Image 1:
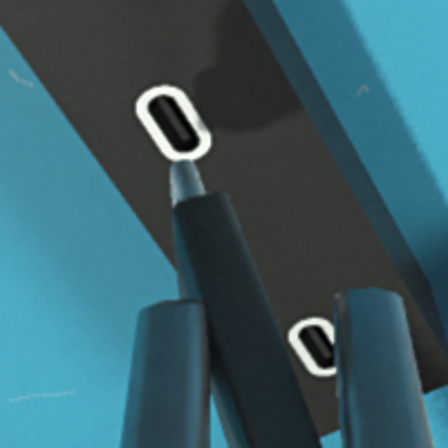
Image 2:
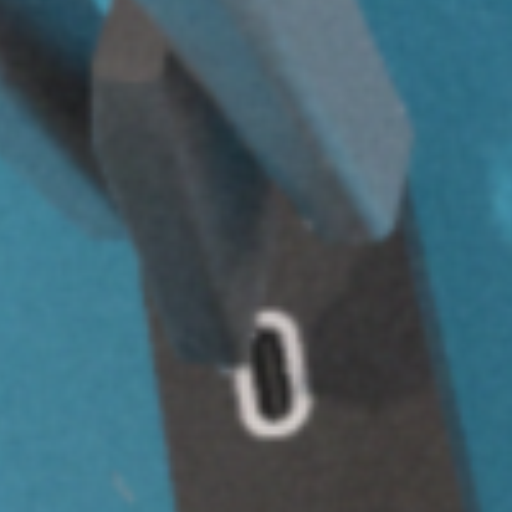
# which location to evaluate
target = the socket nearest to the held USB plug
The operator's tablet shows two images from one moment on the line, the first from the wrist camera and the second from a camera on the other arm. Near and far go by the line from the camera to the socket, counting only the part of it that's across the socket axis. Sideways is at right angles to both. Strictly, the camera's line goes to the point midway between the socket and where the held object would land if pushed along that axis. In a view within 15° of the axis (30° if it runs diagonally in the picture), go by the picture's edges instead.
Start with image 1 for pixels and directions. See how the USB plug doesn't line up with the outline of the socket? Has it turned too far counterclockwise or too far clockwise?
clockwise
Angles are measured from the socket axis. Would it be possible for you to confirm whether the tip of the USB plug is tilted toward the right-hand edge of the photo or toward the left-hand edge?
It is tilted toward the left-hand edge.
